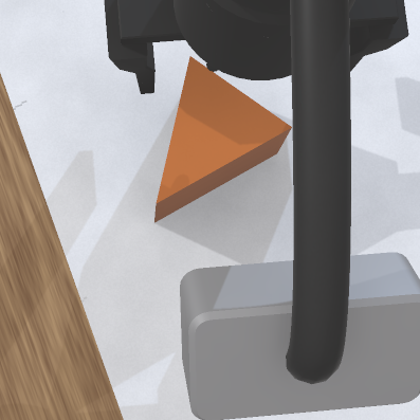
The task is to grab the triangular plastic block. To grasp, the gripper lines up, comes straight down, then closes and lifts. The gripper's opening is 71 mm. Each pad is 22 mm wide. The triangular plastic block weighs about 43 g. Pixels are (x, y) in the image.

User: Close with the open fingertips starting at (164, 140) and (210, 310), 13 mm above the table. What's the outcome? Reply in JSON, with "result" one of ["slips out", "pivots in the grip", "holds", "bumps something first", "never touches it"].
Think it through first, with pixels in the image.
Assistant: Way in: a finger hits the triangular plastic block at (175, 120).
Answer: {"result": "bumps something first"}
